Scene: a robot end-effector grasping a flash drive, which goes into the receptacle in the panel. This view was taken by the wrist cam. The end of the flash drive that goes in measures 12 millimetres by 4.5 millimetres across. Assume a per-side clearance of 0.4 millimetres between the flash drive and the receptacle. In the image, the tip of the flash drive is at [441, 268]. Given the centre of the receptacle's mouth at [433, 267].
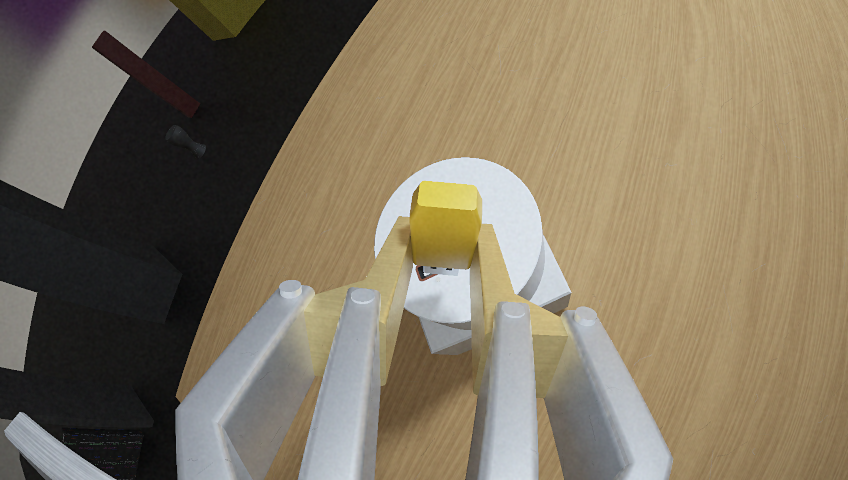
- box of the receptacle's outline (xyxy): [417, 254, 450, 279]
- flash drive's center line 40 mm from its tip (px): [446, 207]
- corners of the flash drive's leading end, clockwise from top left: [424, 261], [458, 264], [457, 276], [423, 273]
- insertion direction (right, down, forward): [0.34, 0.30, 0.89]
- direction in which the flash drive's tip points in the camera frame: [0.01, 0.46, 0.89]
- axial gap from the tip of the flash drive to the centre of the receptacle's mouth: 0.0120 m
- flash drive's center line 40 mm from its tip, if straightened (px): [395, 232]
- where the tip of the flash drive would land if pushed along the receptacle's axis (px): [450, 276]
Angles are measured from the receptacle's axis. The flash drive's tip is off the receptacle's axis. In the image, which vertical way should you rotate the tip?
Up
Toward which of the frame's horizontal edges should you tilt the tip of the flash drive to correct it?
Toward the top edge
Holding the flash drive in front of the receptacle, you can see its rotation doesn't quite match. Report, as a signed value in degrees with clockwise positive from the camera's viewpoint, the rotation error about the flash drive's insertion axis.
+24 degrees
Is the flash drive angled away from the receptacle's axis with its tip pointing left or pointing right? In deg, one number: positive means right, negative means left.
-19
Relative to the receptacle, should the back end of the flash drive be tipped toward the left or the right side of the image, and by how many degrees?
Toward the left side, 19 degrees
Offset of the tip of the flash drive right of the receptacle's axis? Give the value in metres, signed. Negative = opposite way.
0.0068
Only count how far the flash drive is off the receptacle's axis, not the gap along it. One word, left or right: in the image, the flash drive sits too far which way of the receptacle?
right
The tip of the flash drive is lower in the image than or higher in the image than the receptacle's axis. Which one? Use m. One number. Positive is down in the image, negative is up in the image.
0.0042
